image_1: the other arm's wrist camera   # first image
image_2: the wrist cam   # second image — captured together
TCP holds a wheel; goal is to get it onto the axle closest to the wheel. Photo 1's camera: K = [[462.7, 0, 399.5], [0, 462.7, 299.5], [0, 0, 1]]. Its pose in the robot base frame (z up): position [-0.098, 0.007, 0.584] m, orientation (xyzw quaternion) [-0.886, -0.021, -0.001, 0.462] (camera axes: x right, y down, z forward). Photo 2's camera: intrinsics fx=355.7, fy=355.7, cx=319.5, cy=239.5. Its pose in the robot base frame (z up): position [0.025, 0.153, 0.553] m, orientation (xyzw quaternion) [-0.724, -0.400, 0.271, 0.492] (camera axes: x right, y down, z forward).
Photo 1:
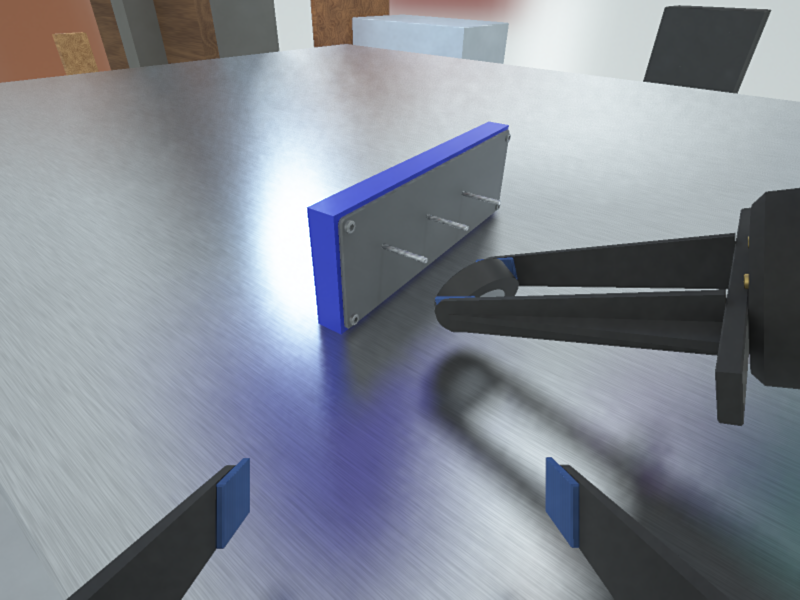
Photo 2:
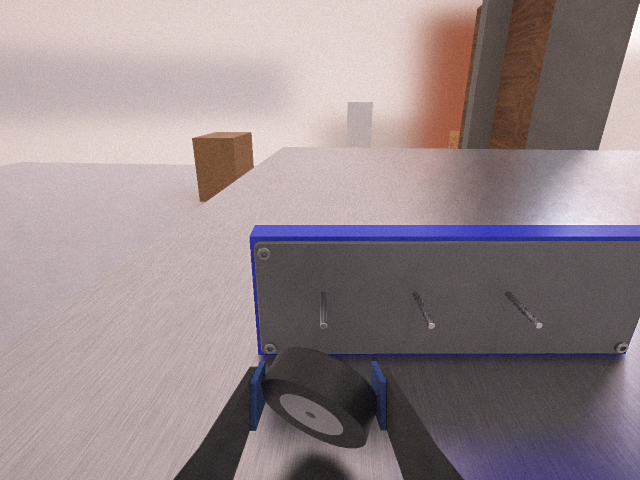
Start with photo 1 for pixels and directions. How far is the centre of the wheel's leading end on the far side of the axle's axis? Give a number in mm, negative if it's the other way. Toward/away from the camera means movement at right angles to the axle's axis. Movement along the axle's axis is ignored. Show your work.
Photo 1: leading end at (468, 286), axle at (426, 260)
Photo 2: leading end at (325, 381), axle at (323, 326)
Let g be the gap along the axis, d the offset away from photo 1's camera, and s the offset downward in photo 1
s ≈ 5.5 mm
In photo 1 it looks 25.7 mm out along the axis: 0.9 g + 0.43 d - 0.01 s = 25.7
In photo 2 it looks 0.3 mm across the axis (right is positive): 0.81 d - 0.58 s = 0.3
Solving: g = 26.6 mm, d = 4.3 mm
=> 4.3

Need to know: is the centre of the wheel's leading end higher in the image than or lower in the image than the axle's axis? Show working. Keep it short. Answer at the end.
Leading end at (468, 286), axle at (426, 260)
Gap along the axis ≈ 26.5 mm
Pushed straight on, it lands at (426, 271)
Its miss has a component of 9.9 px toward the bottom of the picture
Scale that way ≈ 1.82 px/mm
Offset = 9.9 / 1.82 = 5.4 mm
=> Lower

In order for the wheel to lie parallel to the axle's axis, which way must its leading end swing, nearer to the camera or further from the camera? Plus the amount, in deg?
11° nearer

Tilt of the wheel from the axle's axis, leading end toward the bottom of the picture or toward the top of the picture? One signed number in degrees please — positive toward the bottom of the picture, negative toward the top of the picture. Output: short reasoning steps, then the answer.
Leading end at (468, 286)
10 mm back along its center line: (479, 300)
If it were straight, that would be at (485, 292)
The difference has a component of 9.7 px toward the bottom of the picture
At about 1.92 px/mm, that's 9.7 / 1.92 = 5.1 mm
Its back end leans asin(5.1 / 10) = 31° that way, so its leading end points toward the top of the picture
=> -31
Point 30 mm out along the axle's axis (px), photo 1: (475, 277)
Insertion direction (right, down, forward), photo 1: [-0.83, -0.33, 0.45]
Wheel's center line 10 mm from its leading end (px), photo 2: (315, 404)
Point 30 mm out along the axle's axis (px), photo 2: (324, 373)
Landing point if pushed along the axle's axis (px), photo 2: (324, 339)

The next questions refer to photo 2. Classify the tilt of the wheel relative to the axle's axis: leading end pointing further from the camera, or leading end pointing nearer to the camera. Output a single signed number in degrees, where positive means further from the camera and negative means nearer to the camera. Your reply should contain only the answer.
-21

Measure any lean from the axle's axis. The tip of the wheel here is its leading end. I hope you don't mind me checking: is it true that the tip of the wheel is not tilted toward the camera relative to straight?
No
